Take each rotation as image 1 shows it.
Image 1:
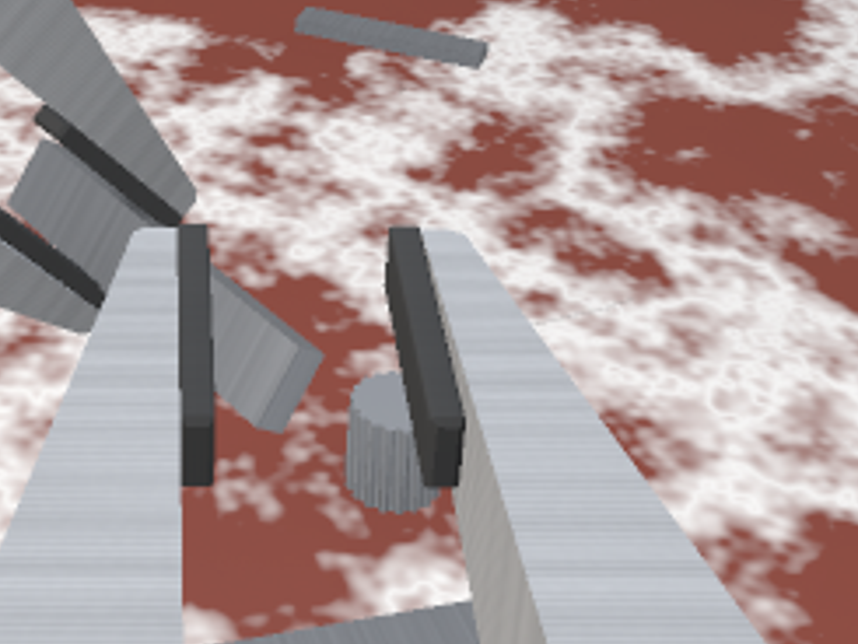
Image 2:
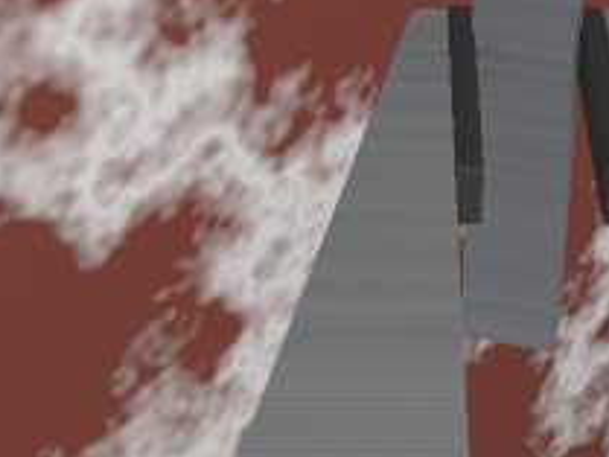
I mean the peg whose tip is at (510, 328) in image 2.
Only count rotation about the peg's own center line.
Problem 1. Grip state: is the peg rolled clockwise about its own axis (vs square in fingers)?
no
